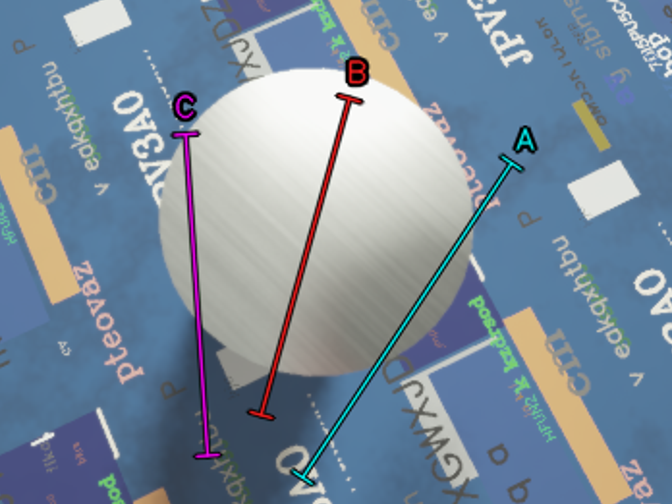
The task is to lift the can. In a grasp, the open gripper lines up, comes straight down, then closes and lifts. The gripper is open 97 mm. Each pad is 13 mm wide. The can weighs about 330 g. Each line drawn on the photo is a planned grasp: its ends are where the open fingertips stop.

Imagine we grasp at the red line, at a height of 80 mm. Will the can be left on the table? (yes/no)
no
